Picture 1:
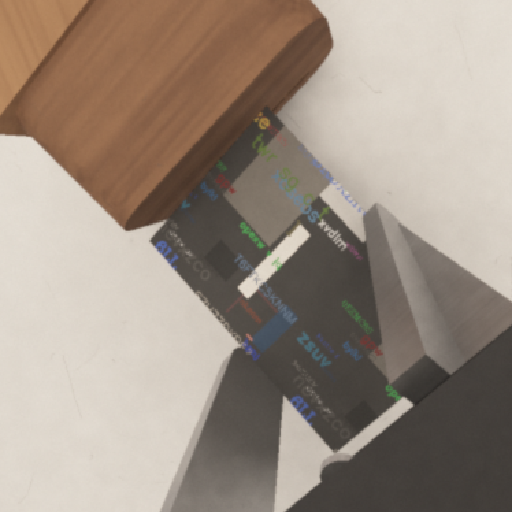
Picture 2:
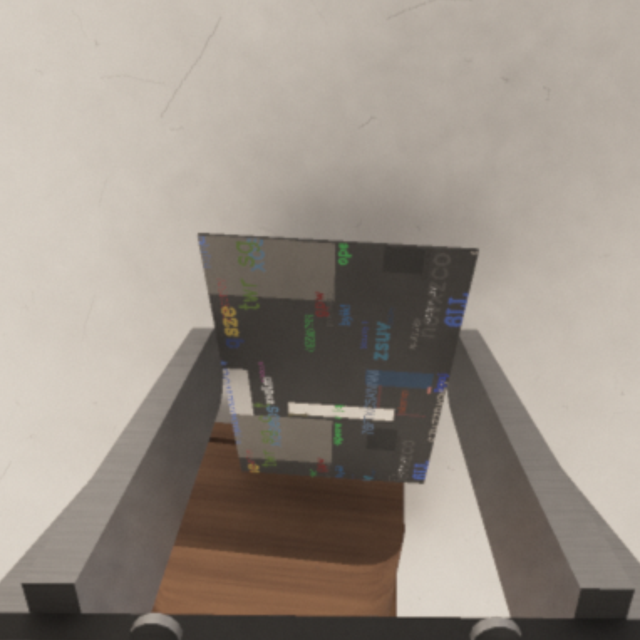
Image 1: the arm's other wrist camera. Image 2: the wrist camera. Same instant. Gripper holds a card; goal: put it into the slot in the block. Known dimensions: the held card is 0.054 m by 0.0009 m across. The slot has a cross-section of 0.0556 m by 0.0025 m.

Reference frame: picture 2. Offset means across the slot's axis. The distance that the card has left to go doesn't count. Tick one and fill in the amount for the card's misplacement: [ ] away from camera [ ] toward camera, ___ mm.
Toward camera, 13 mm
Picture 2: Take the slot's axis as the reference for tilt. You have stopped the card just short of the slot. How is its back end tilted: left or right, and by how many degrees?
Left, 3°
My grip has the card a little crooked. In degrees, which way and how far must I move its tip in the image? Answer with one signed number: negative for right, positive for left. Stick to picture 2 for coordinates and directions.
3°
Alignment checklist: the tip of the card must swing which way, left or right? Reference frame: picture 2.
left
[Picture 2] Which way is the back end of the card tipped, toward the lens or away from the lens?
Toward the lens
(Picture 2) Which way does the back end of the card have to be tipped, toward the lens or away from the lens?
Away from the lens
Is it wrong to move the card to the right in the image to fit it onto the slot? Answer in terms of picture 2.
Yes
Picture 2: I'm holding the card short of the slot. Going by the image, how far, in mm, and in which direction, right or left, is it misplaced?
13 mm, right
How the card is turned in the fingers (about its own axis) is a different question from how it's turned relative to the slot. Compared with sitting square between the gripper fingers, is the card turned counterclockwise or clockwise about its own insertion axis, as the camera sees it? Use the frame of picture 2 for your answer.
Clockwise
